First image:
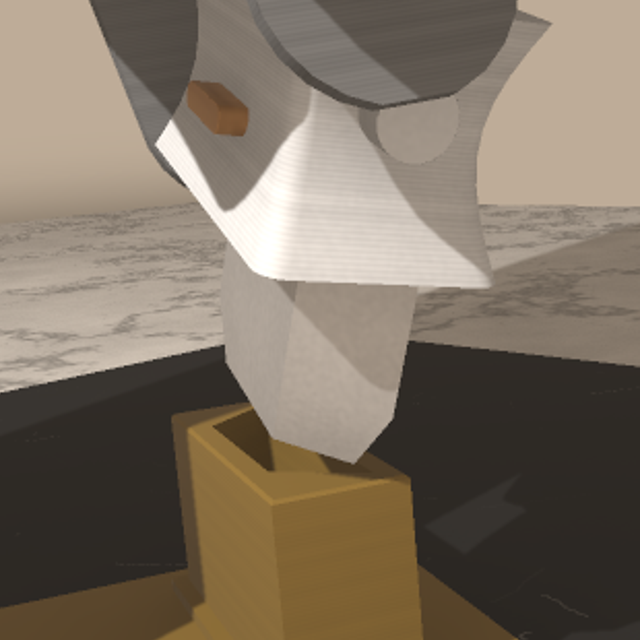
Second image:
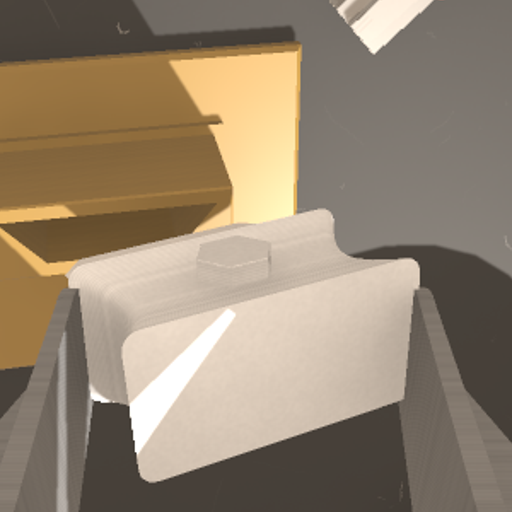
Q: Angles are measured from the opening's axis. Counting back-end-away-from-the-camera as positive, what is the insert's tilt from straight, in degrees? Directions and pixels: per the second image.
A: -9 degrees
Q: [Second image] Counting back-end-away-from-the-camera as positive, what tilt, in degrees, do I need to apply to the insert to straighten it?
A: 9 degrees
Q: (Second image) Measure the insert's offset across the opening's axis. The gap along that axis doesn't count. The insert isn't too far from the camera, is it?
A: Yes, it is.
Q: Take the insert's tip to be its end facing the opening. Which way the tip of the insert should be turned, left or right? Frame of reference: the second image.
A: It should be turned to the right.
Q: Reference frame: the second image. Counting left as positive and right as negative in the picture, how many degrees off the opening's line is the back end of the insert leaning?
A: -16°
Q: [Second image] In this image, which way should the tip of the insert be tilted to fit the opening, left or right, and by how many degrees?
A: Right, 16 degrees
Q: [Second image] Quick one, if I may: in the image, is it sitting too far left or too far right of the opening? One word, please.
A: right
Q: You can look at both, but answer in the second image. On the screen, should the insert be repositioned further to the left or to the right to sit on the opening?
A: It should be repositioned further to the left.
